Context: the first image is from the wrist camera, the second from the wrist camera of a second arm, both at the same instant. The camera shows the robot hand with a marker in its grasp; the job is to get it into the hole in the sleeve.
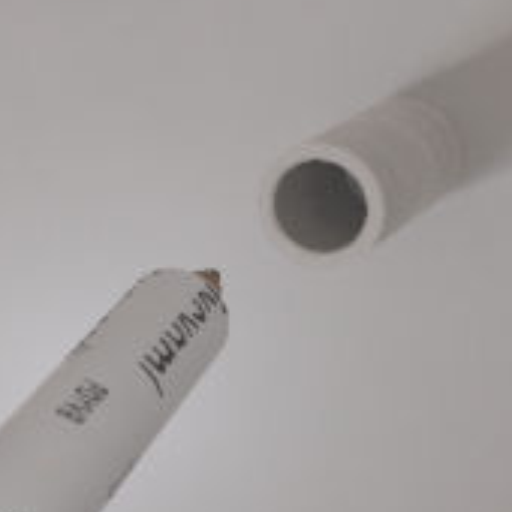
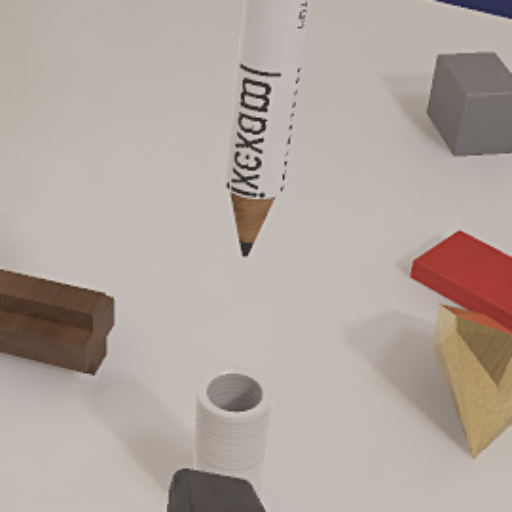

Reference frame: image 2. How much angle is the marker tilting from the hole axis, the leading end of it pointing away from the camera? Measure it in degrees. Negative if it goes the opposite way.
-7

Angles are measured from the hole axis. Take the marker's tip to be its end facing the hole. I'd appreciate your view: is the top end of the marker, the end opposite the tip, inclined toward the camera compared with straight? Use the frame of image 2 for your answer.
No

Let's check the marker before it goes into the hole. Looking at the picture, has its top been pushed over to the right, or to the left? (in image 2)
Right
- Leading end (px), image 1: (214, 274)
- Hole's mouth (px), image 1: (318, 207)
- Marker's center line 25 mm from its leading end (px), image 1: (156, 343)
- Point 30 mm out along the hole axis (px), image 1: (242, 255)
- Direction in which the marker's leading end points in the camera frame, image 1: [0.46, -0.27, 0.85]
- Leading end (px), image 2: (244, 255)
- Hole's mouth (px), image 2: (234, 390)
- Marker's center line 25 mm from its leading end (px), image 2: (258, 149)
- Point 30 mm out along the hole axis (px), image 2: (242, 293)
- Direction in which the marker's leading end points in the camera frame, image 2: [-0.07, 0.83, 0.55]
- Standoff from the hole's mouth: 40.2 mm
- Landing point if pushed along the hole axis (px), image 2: (234, 390)
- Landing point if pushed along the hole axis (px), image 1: (320, 207)

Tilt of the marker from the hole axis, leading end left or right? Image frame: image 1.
Left

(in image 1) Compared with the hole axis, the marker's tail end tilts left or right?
Right

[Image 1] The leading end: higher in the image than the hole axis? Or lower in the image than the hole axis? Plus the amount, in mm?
0.0 mm
